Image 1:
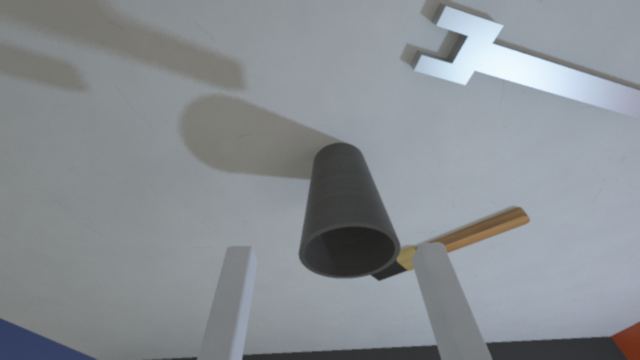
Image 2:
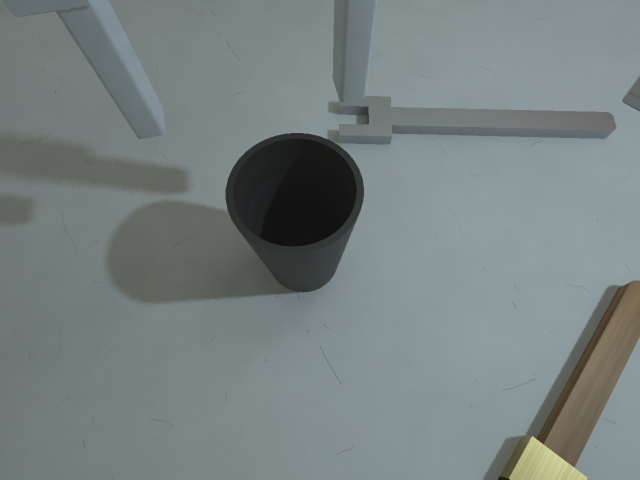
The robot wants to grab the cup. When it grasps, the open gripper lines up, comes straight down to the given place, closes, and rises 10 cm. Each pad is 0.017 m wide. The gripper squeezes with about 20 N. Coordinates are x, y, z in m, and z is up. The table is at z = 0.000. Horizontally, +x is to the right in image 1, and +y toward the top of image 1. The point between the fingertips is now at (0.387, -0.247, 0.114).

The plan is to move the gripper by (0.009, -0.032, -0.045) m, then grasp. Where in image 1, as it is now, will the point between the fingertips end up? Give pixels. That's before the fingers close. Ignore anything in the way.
(341, 221)

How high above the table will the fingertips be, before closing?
0.069 m

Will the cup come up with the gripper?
Yes

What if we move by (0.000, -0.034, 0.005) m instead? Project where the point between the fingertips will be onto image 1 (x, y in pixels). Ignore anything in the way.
(333, 293)

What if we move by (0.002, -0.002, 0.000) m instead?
(338, 254)
